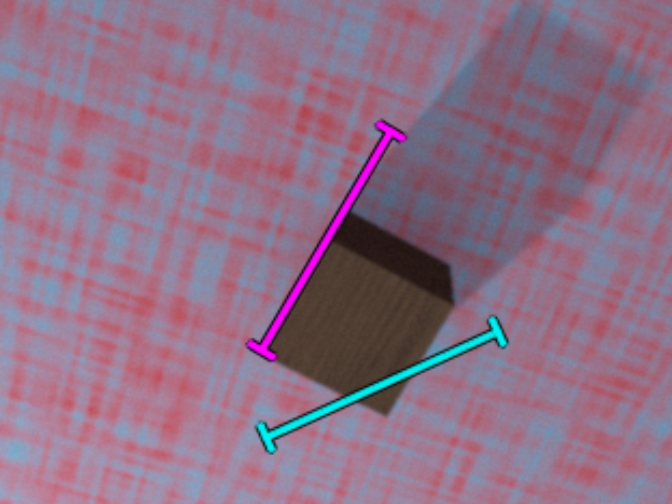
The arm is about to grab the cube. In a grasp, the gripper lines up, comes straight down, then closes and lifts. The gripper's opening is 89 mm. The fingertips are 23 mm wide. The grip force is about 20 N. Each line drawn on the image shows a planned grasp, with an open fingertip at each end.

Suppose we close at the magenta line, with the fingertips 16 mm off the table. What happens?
It's held firmly, and lifts cleanly.
